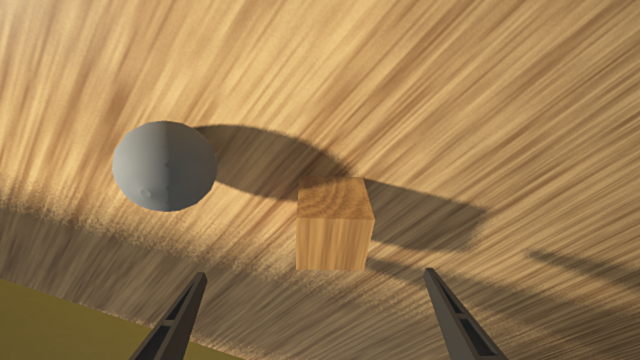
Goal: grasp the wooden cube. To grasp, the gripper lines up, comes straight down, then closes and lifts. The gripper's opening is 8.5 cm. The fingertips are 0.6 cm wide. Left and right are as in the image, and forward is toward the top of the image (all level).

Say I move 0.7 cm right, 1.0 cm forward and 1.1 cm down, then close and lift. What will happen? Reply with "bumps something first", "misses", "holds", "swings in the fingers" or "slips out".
holds

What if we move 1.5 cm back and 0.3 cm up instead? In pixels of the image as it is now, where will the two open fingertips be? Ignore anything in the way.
(212, 305) and (419, 300)

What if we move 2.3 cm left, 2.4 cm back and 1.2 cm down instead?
(178, 287) and (357, 283)

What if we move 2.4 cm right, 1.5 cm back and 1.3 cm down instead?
(277, 271) and (458, 267)

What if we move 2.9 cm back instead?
(221, 317) and (410, 313)
